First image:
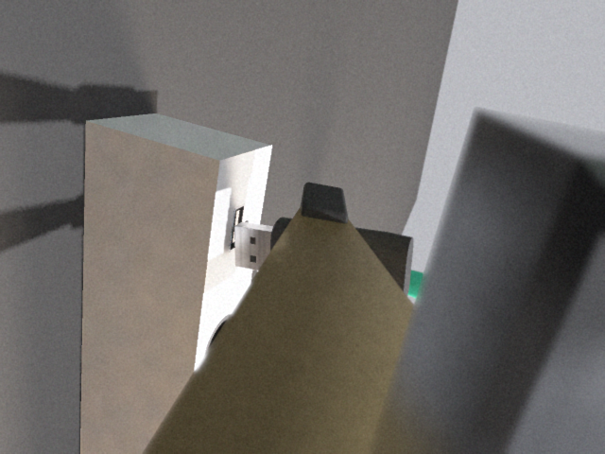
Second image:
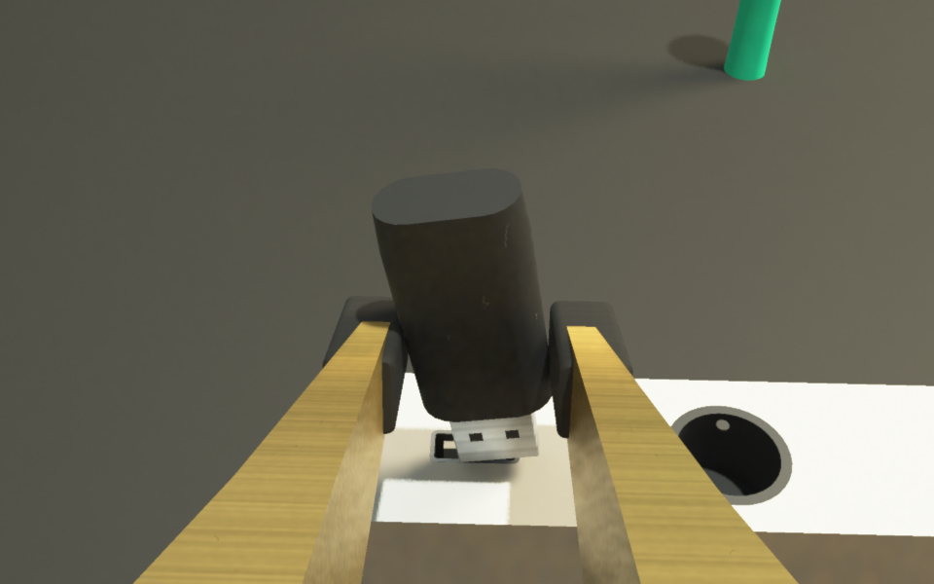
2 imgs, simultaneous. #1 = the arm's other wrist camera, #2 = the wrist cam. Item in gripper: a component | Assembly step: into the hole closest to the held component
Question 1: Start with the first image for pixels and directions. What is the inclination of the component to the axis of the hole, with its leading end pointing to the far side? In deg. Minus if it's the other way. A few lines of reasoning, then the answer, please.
Leading end at (238, 244)
30 mm back along its center line: (341, 261)
If it were straight, that would be at (338, 279)
The difference has a component of 1.5 px to the near side
At about 0.77 px/mm, that's 1.5 / 0.77 = 1.9 mm
Its tail end leans asin(1.9 / 30) = 4° that way, so its leading end points to the far side
So: 4
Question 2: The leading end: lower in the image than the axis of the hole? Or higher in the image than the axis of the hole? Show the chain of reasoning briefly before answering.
Leading end at (238, 244), hole at (236, 228)
Gap along the axis ≈ 2.0 mm
Pushed straight in, it lands at (232, 241)
Its miss has a component of 14.6 px toward the bottom of the picture
Scale that way ≈ 3.59 px/mm
Offset = 14.6 / 3.59 = 4.1 mm
So: lower
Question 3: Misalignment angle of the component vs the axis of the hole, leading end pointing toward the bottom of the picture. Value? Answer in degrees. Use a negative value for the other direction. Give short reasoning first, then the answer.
Leading end at (238, 244)
30 mm back along its center line: (341, 261)
If it were straight, that would be at (338, 279)
The difference has a component of 17.7 px toward the top of the picture
At about 3.88 px/mm, that's 17.7 / 3.88 = 4.6 mm
Its tail end leans asin(4.6 / 30) = 9° that way, so its leading end points toward the bottom of the picture
So: 9
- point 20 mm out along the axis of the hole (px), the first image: (301, 250)
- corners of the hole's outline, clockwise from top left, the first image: (235, 209), (244, 205), (238, 245), (229, 250)
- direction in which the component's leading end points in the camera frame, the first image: [-0.93, -0.14, 0.34]
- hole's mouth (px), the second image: (474, 446)
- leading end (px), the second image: (499, 448)
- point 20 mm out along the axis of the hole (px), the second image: (476, 356)
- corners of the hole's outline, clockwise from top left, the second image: (435, 433), (515, 435), (515, 460), (433, 458)
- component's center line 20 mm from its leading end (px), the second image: (479, 355)
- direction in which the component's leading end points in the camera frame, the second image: [0.16, 0.74, 0.66]
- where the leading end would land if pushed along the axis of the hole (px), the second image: (499, 456)
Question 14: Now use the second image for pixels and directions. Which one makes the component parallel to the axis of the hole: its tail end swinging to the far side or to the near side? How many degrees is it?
0°
